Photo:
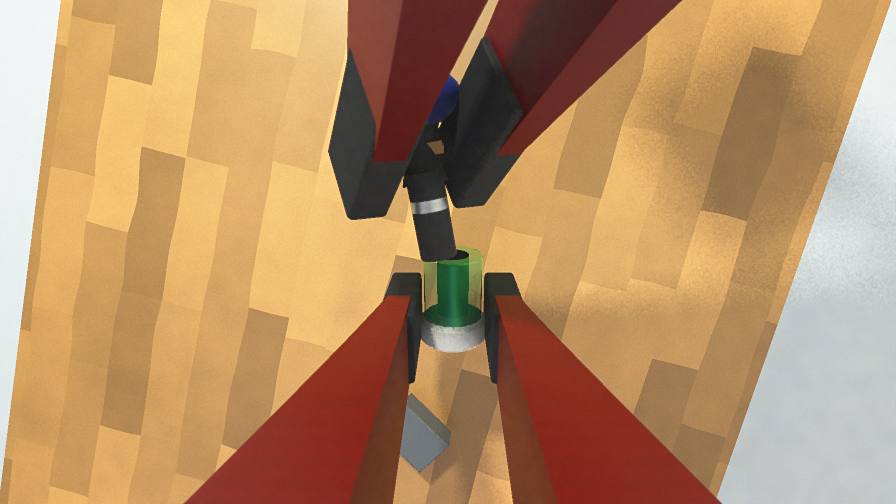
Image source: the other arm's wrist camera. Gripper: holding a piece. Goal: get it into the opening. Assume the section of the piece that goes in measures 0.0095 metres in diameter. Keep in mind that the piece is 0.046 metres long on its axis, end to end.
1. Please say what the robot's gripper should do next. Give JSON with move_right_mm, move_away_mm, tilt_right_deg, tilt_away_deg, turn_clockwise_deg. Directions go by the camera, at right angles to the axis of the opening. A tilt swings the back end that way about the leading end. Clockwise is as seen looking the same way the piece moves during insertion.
{"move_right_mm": 3.9, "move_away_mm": 22.0, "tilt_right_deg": 10, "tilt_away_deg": -6, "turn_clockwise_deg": 0}
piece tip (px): (439, 256)
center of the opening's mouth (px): (452, 254)
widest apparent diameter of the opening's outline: 32 px
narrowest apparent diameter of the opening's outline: 11 px
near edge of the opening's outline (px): (453, 260)
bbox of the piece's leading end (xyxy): [422, 252, 456, 262]
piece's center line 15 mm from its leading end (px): (428, 200)
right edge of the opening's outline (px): (469, 254)
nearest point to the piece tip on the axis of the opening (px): (452, 232)
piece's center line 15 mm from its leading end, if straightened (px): (438, 200)
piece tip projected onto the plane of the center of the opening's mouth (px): (439, 282)
